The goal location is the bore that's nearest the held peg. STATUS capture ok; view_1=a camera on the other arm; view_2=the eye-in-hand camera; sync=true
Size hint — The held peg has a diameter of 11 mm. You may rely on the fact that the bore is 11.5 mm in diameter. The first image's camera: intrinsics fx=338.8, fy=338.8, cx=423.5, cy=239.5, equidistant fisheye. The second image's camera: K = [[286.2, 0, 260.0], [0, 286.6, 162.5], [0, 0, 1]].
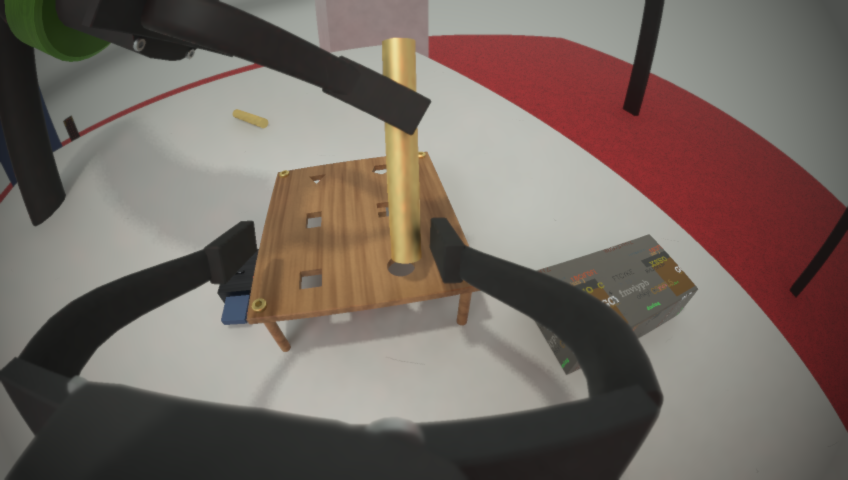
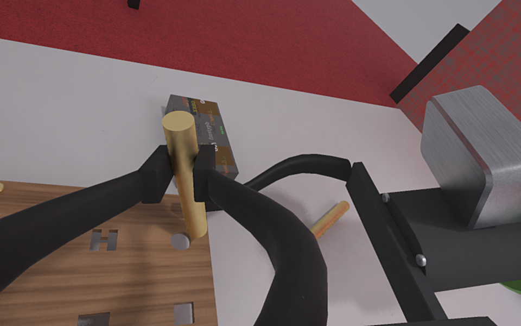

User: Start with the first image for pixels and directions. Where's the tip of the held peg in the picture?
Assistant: (406, 257)
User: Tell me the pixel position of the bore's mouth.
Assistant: (401, 265)
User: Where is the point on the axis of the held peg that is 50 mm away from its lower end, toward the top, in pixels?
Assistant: (400, 117)
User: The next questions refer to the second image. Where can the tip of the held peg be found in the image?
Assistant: (197, 228)
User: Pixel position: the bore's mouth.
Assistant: (181, 240)
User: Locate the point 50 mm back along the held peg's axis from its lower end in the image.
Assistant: (186, 169)
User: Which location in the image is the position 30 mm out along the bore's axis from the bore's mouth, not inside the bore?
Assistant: (197, 213)
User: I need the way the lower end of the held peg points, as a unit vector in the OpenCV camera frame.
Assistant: [-0.08, 0.67, 0.74]
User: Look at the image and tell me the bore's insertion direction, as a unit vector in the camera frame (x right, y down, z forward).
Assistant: [-0.45, 0.62, 0.65]
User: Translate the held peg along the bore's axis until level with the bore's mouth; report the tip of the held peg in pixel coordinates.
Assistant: (191, 237)
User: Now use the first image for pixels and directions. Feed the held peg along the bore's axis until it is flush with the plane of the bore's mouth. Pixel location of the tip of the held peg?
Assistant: (407, 276)
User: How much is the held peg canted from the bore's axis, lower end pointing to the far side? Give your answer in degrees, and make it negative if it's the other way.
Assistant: -22
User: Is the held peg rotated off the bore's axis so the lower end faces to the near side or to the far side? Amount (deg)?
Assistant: near side, 22°
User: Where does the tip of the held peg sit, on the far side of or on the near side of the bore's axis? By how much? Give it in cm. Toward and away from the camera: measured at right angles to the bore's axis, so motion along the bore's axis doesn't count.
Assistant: near side, 0.58 cm
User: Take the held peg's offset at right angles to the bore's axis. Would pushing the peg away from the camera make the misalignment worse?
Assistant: No
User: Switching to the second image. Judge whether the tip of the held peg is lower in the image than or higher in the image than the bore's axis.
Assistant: higher
